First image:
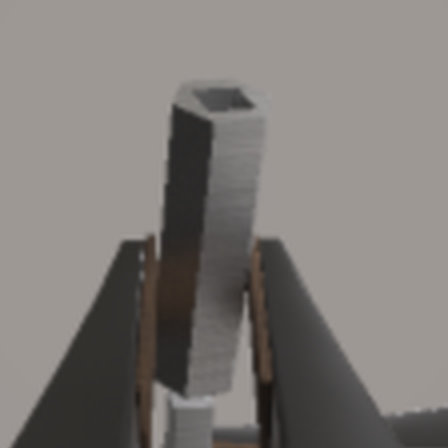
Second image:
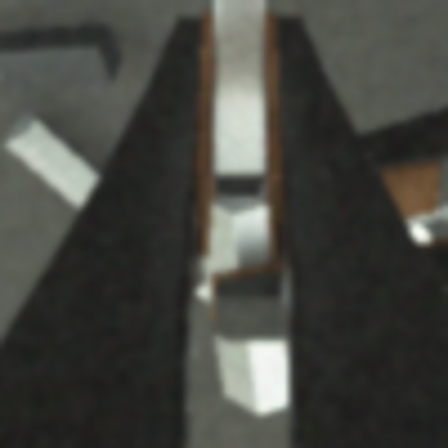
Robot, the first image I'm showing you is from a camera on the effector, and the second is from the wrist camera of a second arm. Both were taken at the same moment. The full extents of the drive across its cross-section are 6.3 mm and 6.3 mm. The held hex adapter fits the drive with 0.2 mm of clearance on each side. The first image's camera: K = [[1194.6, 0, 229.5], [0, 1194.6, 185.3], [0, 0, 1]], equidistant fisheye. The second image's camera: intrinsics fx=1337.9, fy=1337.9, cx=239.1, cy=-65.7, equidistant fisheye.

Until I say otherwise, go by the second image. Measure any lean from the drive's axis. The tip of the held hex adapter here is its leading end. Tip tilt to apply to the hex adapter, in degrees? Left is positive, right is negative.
-5°
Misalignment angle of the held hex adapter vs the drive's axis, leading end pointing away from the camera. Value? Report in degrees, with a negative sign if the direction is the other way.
1
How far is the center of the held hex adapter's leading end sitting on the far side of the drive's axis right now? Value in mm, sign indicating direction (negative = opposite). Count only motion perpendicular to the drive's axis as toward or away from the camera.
0
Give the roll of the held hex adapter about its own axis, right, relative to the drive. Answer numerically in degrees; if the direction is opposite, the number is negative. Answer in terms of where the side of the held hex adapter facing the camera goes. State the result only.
-10
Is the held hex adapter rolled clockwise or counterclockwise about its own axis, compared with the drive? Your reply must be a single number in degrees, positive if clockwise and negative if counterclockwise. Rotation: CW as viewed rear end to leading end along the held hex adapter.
-10
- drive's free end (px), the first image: [190, 395]
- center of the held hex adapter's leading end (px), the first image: [193, 372]
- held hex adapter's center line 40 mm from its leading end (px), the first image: [219, 136]
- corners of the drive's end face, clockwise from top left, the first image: [166, 385], [207, 383], [215, 406], [173, 409]
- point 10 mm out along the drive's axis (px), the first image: [194, 340]
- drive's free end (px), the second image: [239, 156]
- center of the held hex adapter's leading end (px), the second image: [240, 180]
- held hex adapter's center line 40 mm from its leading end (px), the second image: [263, 359]
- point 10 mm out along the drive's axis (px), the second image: [239, 207]
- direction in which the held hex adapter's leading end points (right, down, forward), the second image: [-0.09, -0.84, -0.53]
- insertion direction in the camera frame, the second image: [0.00, -0.84, -0.54]
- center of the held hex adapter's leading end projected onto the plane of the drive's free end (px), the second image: [240, 157]
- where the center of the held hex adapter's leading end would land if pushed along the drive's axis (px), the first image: [191, 396]
